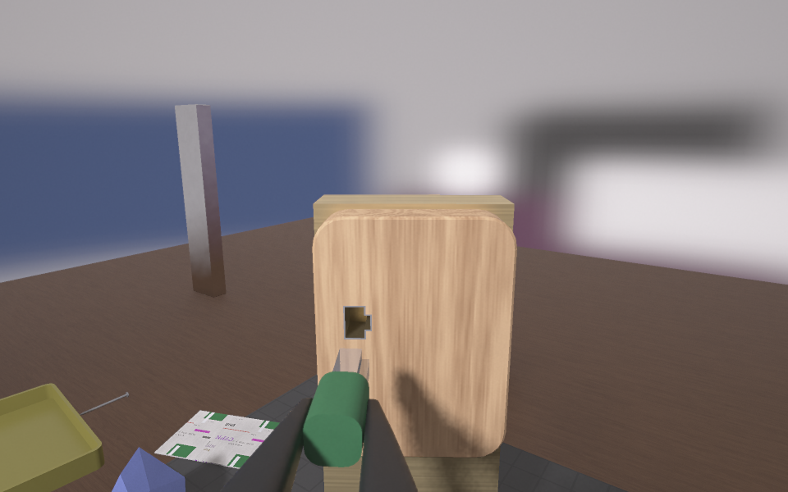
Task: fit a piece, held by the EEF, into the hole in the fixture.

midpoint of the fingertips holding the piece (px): (340, 405)
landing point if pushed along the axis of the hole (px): (360, 322)
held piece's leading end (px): (351, 366)
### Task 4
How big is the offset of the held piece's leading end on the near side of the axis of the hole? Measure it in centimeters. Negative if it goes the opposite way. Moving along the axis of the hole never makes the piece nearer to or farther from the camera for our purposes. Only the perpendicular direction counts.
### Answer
0.05
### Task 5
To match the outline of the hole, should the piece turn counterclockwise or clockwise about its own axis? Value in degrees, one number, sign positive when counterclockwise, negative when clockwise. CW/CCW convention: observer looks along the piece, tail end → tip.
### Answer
1
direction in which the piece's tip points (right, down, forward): [0.04, -0.22, 0.97]
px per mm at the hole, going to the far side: 2.5
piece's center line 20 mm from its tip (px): (341, 404)
